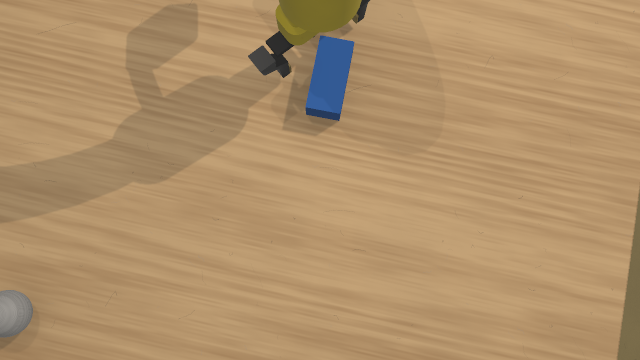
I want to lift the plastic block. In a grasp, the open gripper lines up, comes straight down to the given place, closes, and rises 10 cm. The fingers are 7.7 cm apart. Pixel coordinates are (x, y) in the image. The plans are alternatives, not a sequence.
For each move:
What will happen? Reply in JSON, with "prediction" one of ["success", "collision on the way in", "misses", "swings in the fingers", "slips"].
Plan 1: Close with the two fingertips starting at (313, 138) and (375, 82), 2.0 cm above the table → {"prediction": "slips"}
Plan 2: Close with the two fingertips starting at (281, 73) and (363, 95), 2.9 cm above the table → {"prediction": "misses"}
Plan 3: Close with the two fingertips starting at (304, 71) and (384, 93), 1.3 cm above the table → {"prediction": "success"}
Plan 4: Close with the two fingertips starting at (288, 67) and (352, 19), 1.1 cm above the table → {"prediction": "slips"}
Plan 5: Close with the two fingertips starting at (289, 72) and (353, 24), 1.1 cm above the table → {"prediction": "slips"}
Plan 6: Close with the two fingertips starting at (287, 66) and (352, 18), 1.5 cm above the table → {"prediction": "slips"}
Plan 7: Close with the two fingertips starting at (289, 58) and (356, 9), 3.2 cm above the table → {"prediction": "misses"}
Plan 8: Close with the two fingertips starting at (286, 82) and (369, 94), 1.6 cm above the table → {"prediction": "success"}
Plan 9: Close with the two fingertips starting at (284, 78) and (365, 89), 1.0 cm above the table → {"prediction": "success"}
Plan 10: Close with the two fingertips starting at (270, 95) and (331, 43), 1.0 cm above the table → {"prediction": "collision on the way in"}
